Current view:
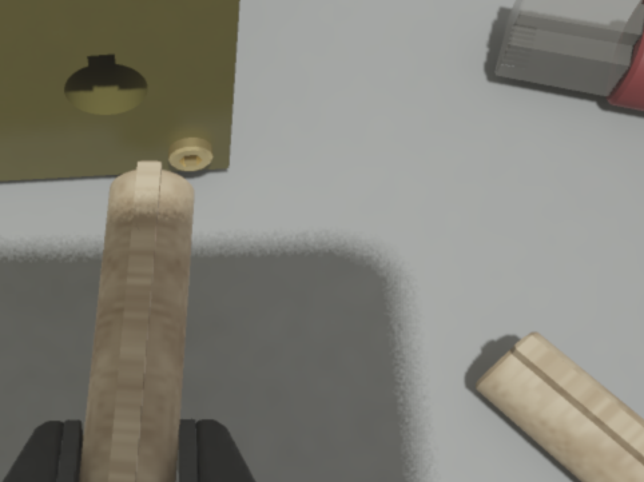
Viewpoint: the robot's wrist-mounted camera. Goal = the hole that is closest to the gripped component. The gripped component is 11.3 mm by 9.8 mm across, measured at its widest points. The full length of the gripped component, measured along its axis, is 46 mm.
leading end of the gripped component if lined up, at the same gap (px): (104, 203)

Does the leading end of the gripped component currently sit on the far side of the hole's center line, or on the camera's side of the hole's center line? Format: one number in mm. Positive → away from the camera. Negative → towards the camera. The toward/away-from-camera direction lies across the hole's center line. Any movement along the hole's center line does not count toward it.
-3.2

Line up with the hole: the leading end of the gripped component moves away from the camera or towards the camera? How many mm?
3.2 mm away

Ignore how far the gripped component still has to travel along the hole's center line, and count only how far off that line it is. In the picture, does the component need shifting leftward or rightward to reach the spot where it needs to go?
It needs shifting leftward.

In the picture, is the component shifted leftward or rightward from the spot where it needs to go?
It's shifted rightward.

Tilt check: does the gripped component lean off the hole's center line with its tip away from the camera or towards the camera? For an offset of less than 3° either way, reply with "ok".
ok
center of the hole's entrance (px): (105, 90)
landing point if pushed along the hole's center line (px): (150, 72)

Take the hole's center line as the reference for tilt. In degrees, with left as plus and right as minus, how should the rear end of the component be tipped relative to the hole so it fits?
-5°

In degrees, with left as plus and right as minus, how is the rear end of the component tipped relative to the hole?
+5°

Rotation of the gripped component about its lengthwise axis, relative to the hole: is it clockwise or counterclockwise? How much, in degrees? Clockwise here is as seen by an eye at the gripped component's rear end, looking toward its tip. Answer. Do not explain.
0°

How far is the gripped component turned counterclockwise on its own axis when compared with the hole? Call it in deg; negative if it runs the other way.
0
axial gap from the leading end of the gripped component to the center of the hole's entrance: 16.4 mm
